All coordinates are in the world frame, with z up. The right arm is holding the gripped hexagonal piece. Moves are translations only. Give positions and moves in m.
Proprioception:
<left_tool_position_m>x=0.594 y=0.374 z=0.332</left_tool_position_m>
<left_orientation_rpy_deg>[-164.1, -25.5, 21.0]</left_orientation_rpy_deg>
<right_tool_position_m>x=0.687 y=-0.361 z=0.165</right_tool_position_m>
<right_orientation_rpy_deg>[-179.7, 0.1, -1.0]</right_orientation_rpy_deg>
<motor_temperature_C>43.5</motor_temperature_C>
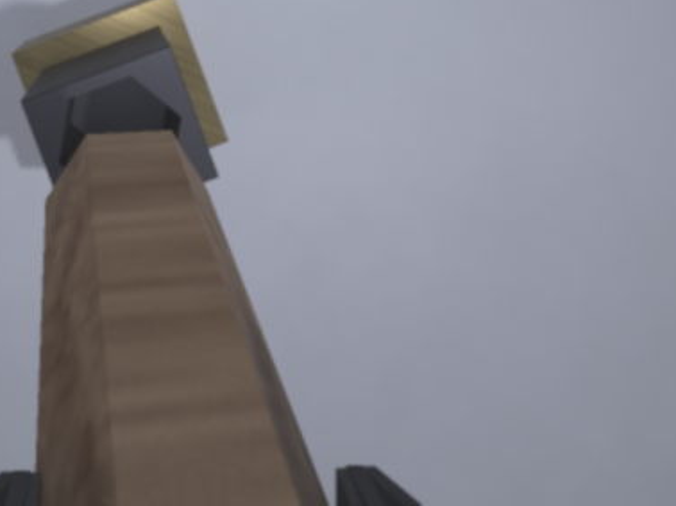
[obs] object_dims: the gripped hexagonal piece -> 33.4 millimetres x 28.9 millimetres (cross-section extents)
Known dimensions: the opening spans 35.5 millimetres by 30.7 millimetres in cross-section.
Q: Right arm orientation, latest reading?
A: [-179.7, 0.1, -1.0]
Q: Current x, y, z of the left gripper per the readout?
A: x=0.594 y=0.374 z=0.332
